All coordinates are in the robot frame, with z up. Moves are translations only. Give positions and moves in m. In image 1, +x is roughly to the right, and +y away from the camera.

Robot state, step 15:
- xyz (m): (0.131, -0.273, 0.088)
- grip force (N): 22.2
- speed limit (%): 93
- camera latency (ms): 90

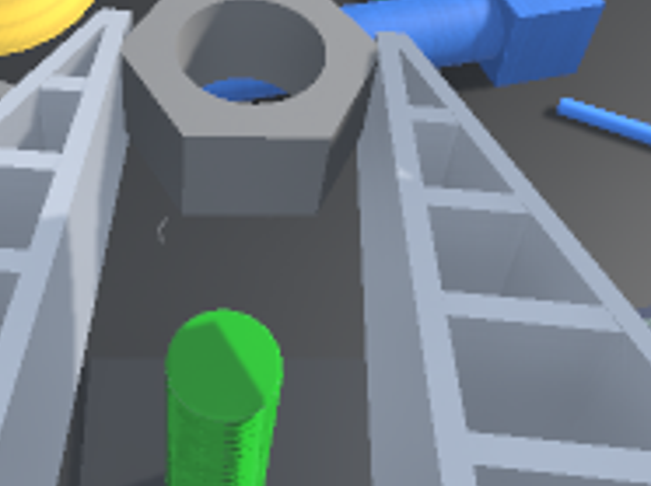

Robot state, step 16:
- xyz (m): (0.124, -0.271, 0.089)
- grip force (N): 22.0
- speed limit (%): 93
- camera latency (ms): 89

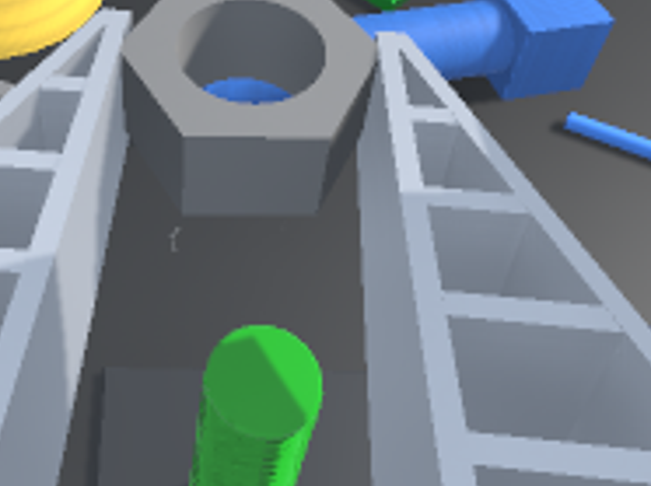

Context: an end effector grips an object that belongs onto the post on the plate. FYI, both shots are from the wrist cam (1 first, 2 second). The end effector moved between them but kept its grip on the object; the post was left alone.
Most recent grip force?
22.0 N

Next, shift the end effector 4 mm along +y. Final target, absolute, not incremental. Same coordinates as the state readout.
(0.124, -0.267, 0.089)

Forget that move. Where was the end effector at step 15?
(0.131, -0.273, 0.088)
